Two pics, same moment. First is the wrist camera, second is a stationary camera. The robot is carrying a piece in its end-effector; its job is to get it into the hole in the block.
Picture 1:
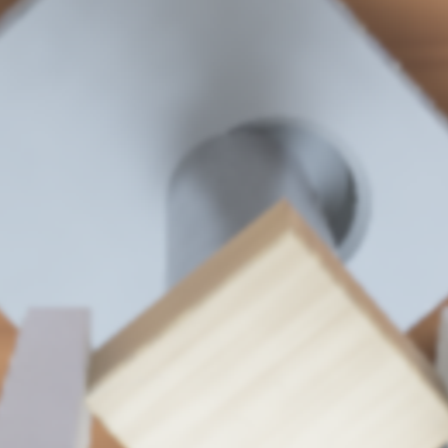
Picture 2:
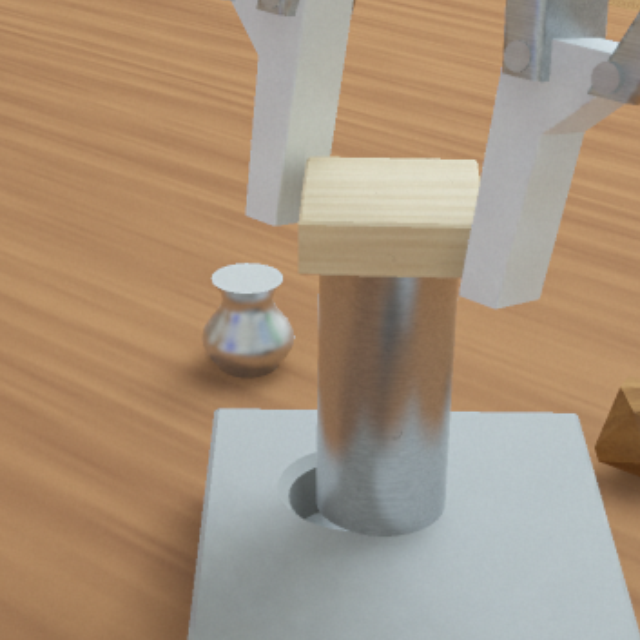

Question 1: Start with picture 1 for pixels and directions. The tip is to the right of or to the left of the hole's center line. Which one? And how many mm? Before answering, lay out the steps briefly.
Tip at (240, 203), hole at (279, 205)
Gap along the axis ≈ 0.1 mm
Pushed straight in, it lands at (240, 203)
Its miss has a component of 37.5 px left
Scale that way ≈ 6.4 px/mm
Offset = 37.5 / 6.4 = 5.9 mm
Answer: Left, 5.9 mm

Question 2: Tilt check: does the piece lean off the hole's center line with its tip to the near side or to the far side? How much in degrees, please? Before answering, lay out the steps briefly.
If it were straight, the piece would be seen about 21° from end-on
It's seen about 21° from end-on
Its back end leans 21 - 21 = 0°
Answer: 0 deg

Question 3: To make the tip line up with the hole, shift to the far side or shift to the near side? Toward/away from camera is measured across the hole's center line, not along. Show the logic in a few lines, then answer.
Picture 1: tip at (240, 203), hole at (279, 205)
Picture 2: tip at (380, 500), hole at (356, 487)
Let g be the gap along the axis, d the offset away from picture 1's camera, and s the offset to the right in picture 1
s ≈ -5.9 mm
In picture 1 it looks -1.7 mm out along the axis: 0.37 g + 0.93 d + 0.04 s = -1.7
In picture 2 it looks -2.1 mm out along the axis: 0.85 g + 0.47 d + 0.26 s = -2.1
Solving: g = 0.3 mm, d = -1.7 mm
Answer: Far side

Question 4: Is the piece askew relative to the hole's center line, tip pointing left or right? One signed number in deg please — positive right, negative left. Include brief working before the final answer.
Tip at (240, 203)
50 mm back along its center line: (265, 363)
If it were straight, that would be at (265, 363)
The difference has a component of 0.0 px right
At about 8.75 px/mm, that's 0.0 / 8.75 = 0.0 mm
Its back end leans asin(0.0 / 50) = 0° that way
Answer: 0
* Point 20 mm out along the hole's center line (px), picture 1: (292, 258)
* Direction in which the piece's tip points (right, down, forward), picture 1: [0.00, -0.17, 0.99]
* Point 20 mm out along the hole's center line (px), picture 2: (359, 392)
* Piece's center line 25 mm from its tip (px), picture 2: (384, 379)
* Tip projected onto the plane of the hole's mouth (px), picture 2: (380, 500)
